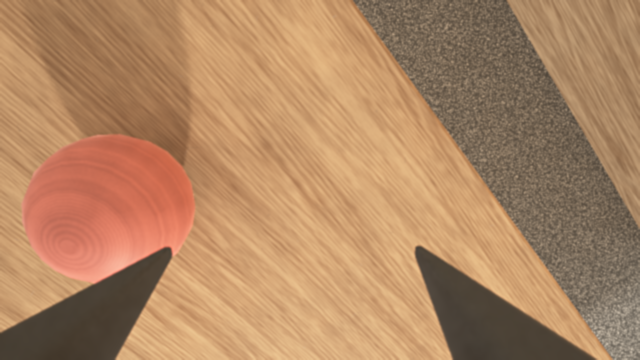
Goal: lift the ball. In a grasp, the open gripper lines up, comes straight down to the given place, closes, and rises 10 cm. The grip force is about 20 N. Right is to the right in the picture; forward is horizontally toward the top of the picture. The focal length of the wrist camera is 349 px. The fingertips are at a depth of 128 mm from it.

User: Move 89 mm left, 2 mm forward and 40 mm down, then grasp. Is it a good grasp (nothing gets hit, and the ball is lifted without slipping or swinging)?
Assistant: Yes.

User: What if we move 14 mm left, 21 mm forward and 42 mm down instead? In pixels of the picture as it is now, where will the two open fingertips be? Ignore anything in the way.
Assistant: [170, 160] and [364, 159]

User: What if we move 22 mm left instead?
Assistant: [112, 251] and [354, 250]

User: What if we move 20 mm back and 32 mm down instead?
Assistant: [205, 250] and [393, 249]

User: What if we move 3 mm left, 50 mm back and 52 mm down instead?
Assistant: [216, 277] and [376, 276]

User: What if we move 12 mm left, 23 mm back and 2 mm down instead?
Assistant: [152, 298] and [377, 297]

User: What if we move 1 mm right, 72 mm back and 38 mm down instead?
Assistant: [221, 327] and [385, 326]

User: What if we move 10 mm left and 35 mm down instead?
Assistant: [180, 208] and [373, 208]
